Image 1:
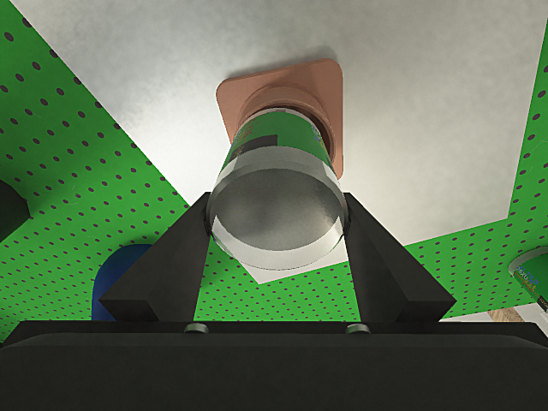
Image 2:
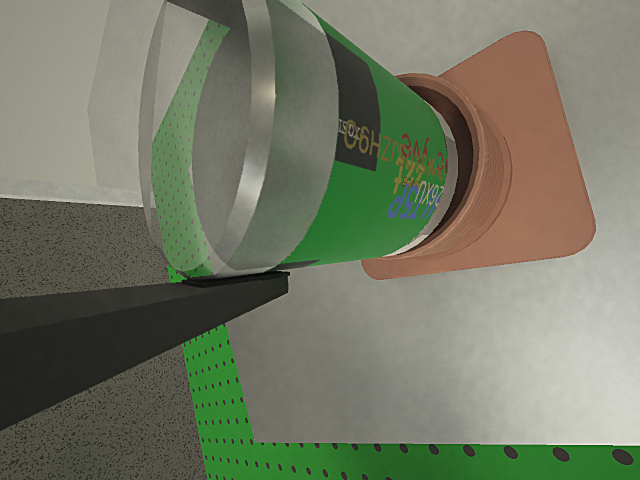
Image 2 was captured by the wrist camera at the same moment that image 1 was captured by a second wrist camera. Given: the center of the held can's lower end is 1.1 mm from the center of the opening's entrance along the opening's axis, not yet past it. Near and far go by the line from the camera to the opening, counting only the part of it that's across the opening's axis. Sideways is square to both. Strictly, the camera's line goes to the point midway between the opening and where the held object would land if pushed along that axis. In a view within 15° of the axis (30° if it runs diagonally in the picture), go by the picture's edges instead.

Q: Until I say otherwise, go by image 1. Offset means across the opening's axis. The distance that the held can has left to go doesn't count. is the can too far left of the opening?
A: yes
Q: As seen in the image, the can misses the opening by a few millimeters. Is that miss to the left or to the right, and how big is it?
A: To the left, 3.5 mm
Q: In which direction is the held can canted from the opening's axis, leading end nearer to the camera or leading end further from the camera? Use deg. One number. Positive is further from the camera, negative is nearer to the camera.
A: 2
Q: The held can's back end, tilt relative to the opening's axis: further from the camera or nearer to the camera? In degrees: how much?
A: 2 deg nearer
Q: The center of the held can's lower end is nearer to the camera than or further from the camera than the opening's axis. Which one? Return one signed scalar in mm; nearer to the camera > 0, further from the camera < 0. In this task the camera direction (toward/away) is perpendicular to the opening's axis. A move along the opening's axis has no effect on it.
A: 1.4
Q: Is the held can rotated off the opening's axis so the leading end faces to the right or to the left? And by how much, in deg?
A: 1 deg right
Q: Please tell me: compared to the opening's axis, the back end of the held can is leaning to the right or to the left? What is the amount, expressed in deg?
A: 1 deg left
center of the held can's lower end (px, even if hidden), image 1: [278, 154]
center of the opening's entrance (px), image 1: [283, 155]
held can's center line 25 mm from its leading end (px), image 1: [277, 173]
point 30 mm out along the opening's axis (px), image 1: [285, 180]
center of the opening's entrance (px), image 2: [382, 170]
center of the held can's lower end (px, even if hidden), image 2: [378, 179]
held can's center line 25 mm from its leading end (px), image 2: [333, 168]
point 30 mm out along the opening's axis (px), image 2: [329, 151]
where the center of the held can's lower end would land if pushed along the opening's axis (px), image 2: [380, 180]
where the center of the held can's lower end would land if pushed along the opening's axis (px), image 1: [278, 153]
